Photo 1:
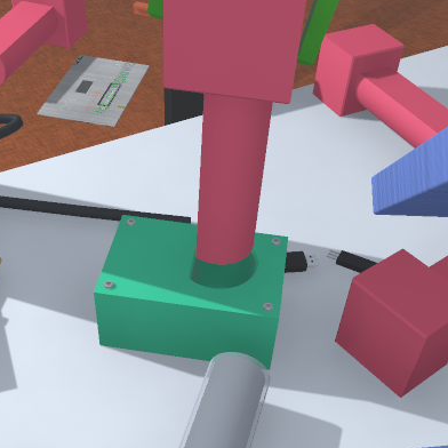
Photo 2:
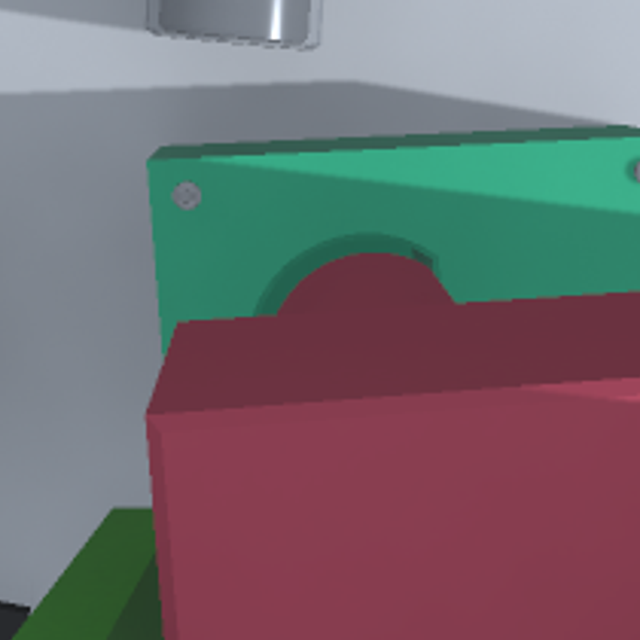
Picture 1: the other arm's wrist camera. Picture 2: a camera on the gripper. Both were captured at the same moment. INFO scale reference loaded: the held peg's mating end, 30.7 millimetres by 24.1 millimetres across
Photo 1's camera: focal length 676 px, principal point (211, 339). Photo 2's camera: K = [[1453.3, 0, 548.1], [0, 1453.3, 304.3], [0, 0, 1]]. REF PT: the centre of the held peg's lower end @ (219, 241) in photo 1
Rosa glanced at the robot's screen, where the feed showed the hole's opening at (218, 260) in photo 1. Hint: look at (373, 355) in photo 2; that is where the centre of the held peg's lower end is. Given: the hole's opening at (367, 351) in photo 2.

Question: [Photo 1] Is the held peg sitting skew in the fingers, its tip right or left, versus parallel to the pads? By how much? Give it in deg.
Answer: right, 10°

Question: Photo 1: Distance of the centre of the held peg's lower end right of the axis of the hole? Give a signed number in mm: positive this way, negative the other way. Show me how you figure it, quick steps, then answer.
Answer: Tip at (219, 241), hole at (218, 260)
Gap along the axis ≈ 13.6 mm
Pushed straight in, it lands at (217, 263)
Its miss has a component of 0.6 px left
Scale that way ≈ 2.15 px/mm
Offset = 0.6 / 2.15 = 0.3 mm
Answer: -0.3

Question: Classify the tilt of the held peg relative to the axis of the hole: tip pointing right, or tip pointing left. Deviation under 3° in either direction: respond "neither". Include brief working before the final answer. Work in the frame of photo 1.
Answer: Tip at (219, 241)
50 mm back along its center line: (227, 143)
If it were straight, that would be at (226, 143)
The difference has a component of 1.0 px right
At about 2.55 px/mm, that's 1.0 / 2.55 = 0.4 mm
Its rear end leans asin(0.4 / 50) = 0° that way
Answer: neither

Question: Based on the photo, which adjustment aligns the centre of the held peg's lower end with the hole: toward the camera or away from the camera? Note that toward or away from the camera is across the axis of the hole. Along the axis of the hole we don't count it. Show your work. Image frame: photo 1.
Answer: Photo 1: tip at (219, 241), hole at (218, 260)
Photo 2: tip at (373, 355), hole at (367, 351)
Let g be the gap along the axis, d the offset away from photo 1's camera, and s the offset to the right in photo 1
s ≈ -0.3 mm
In photo 1 it looks 8.7 mm out along the axis: 0.74 g + 0.67 d = 8.7
In photo 2 it looks 1.0 mm out along the axis: 0.21 g + 0.96 d - 0.19 s = 1.0
Solving: g = 13.6 mm, d = -2.0 mm
Answer: away

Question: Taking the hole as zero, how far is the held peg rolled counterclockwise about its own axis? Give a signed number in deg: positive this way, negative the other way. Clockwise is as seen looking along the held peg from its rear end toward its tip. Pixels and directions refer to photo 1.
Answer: 0
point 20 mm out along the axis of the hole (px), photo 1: (221, 227)
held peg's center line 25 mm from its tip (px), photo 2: (387, 394)
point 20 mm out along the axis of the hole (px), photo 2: (377, 378)
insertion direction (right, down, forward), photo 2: [-0.19, -0.17, 0.97]
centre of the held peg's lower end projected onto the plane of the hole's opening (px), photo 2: (367, 338)
